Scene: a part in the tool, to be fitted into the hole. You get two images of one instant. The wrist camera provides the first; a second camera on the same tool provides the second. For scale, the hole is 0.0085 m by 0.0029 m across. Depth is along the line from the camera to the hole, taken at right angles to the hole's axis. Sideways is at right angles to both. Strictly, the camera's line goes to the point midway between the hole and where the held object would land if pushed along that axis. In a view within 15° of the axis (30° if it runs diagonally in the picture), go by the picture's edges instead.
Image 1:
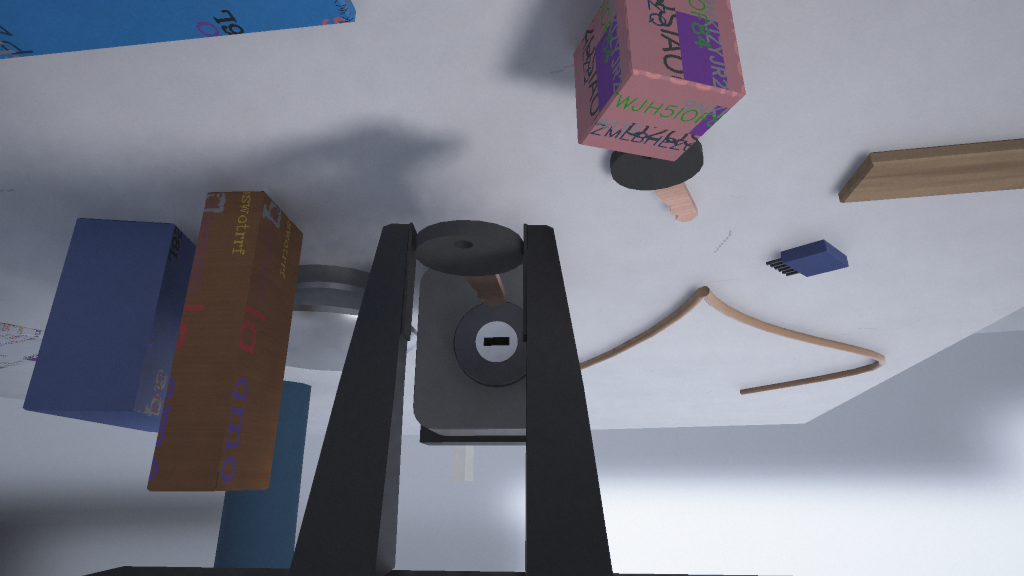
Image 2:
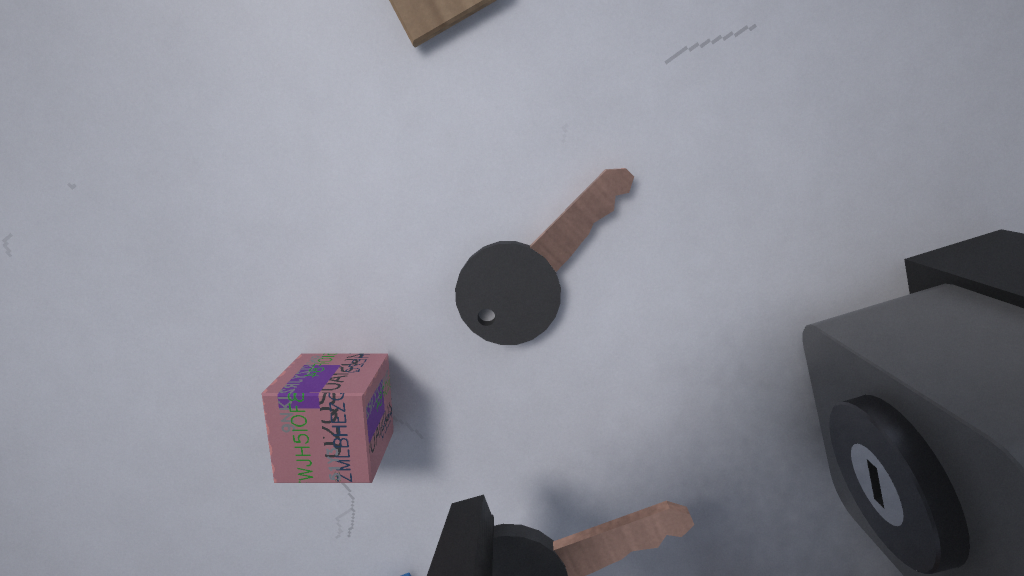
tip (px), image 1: [493, 301]
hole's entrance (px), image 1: [496, 341]
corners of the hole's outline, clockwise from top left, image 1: [483, 337], [509, 337], [509, 345], [483, 345]
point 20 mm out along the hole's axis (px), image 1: [493, 325]
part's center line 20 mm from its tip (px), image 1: [482, 277]
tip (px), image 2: [690, 515]
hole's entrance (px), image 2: [875, 483]
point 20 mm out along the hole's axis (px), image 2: [760, 514]
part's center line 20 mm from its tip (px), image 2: [589, 551]
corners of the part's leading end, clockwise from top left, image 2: [686, 506], [690, 514], [694, 524], [690, 516]
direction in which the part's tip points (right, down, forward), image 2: [0.92, -0.39, -0.11]
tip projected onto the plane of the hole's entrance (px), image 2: [862, 468]
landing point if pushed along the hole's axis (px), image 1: [498, 330]
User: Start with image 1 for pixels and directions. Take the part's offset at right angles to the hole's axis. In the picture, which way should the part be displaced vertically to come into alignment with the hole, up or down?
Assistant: Down
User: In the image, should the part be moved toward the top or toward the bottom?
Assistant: Bottom
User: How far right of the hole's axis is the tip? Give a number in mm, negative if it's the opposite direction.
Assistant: 0.6
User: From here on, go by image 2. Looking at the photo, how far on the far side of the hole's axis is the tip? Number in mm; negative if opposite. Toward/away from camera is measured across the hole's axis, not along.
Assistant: 2.3
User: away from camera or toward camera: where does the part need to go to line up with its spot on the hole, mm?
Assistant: toward camera, 2.3 mm
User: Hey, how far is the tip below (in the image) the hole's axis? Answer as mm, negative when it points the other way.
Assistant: -2.8
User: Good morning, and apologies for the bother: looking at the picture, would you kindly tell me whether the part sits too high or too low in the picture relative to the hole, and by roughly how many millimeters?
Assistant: Too high, by 2.8 mm
